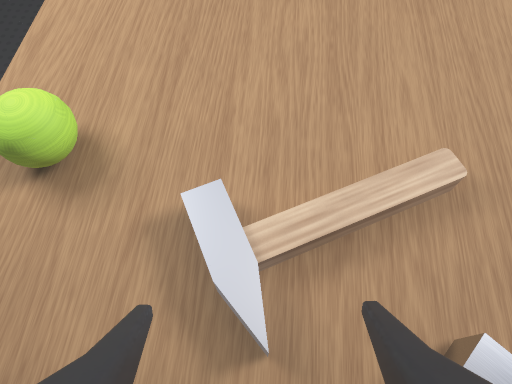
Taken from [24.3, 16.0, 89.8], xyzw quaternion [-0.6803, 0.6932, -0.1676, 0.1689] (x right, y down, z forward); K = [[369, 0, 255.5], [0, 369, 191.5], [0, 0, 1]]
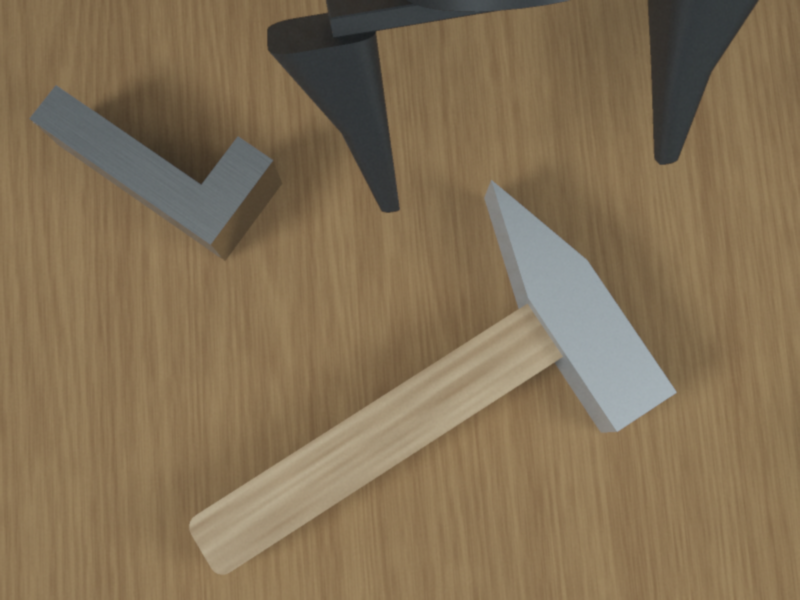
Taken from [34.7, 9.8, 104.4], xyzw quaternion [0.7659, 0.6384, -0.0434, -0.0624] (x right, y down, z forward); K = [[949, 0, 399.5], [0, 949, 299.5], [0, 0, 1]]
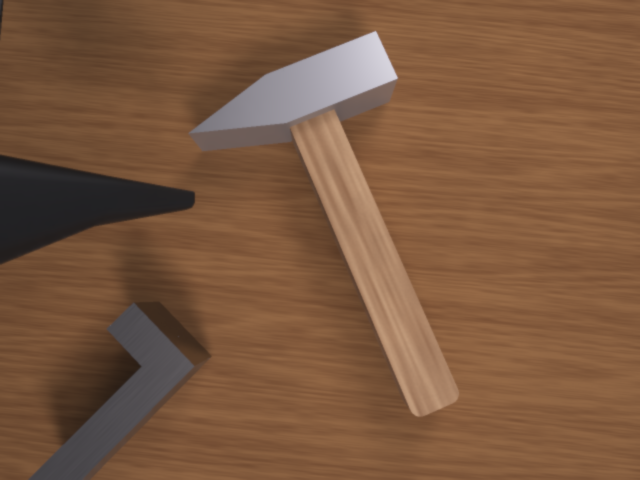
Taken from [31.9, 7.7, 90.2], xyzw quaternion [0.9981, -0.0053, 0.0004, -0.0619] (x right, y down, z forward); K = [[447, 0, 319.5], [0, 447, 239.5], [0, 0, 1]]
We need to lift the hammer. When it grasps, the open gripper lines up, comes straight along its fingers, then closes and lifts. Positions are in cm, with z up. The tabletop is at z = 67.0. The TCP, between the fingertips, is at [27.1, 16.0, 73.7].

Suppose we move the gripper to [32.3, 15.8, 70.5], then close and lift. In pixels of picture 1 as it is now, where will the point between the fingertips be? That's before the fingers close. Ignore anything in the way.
[258, 223]

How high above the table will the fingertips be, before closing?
3.5 cm

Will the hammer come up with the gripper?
No

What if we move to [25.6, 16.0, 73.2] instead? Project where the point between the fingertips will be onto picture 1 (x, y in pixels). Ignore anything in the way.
[258, 348]

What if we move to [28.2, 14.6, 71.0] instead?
[285, 296]

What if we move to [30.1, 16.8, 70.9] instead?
[242, 260]

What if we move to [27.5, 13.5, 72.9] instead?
[313, 301]

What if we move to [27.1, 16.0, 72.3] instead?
[257, 313]

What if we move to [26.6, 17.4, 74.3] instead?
[222, 319]
